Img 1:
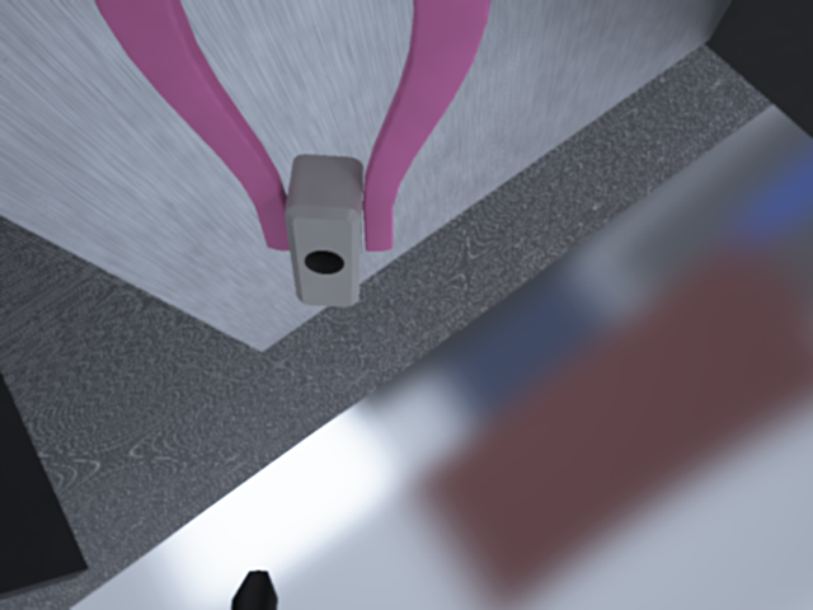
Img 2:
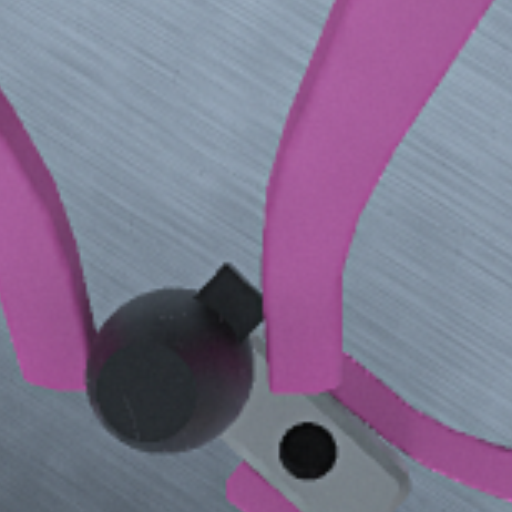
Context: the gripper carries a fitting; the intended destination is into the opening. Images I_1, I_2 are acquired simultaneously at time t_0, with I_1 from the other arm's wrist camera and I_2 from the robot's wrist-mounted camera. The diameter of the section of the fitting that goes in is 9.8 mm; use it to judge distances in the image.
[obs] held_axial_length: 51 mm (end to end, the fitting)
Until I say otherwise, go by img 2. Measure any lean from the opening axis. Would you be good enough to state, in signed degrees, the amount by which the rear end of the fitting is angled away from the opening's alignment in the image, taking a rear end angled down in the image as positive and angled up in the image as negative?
+2°
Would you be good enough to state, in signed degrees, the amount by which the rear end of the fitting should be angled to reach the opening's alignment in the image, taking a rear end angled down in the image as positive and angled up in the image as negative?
-2°
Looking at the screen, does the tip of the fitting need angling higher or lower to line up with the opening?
Lower
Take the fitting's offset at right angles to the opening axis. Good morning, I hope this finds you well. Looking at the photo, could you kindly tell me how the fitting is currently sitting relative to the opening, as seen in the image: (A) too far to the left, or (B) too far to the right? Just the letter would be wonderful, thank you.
A
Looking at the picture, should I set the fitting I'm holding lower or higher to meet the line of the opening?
lower
